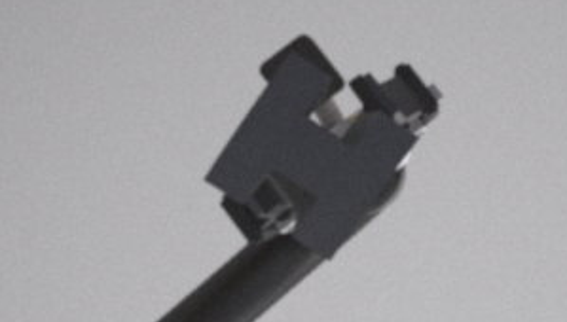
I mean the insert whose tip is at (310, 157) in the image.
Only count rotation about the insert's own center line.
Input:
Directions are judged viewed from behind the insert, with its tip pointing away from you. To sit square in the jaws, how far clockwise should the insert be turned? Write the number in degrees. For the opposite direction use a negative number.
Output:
-18.1

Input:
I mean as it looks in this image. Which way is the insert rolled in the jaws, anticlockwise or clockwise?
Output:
Anticlockwise

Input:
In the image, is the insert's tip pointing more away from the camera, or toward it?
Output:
Toward

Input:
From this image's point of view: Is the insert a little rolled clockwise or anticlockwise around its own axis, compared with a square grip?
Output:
Anticlockwise
